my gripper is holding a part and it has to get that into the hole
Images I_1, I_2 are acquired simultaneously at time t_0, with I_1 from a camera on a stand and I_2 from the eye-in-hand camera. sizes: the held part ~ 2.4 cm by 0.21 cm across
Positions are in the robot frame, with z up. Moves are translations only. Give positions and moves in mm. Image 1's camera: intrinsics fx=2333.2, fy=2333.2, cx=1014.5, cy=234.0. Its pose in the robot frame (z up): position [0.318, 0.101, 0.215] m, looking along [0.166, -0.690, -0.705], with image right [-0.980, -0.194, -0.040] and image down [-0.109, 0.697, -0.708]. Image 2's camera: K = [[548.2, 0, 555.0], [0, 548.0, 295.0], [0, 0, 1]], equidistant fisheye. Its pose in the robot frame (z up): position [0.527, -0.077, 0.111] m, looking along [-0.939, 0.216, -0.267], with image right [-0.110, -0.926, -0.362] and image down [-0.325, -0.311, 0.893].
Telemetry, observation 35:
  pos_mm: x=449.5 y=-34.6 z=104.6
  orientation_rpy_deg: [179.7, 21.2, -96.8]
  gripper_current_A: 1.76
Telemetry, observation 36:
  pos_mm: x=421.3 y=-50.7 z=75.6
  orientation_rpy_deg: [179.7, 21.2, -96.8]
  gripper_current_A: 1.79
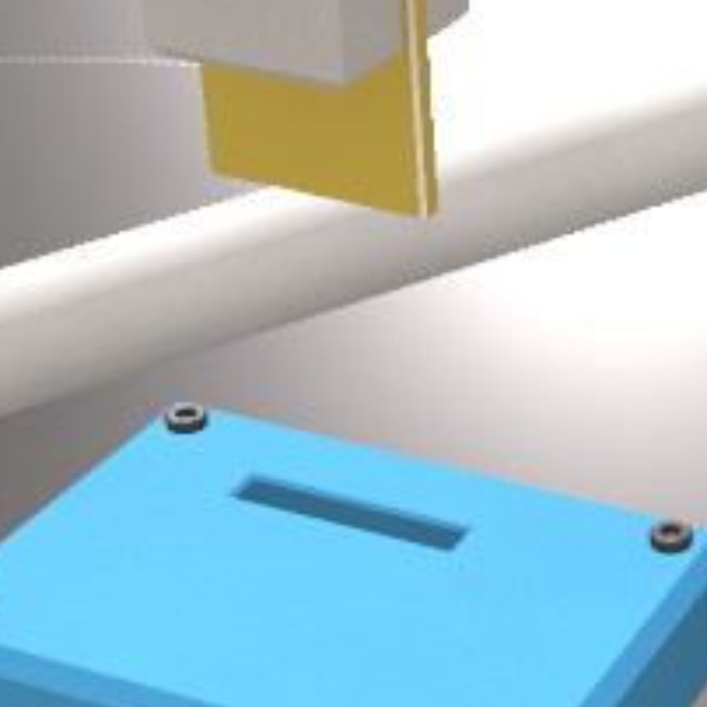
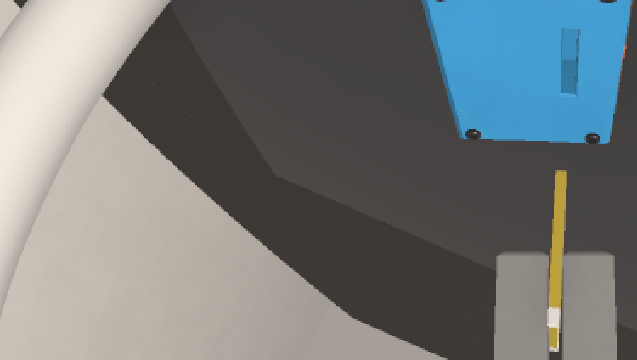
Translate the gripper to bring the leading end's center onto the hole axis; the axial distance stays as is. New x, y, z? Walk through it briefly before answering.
Now at x=421.3 y=-50.7 z=75.6
Move by x=0.4 y=-0.2 z=0.0
x: 421.3 + 0.4 = 421.7
y: -50.7 - 0.2 = -50.9
z: 75.6 + 0.0 = 75.6
Answer: x=421.7 y=-50.9 z=75.6
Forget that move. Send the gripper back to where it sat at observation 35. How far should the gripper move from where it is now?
x=28.2 y=16.1 z=29.0
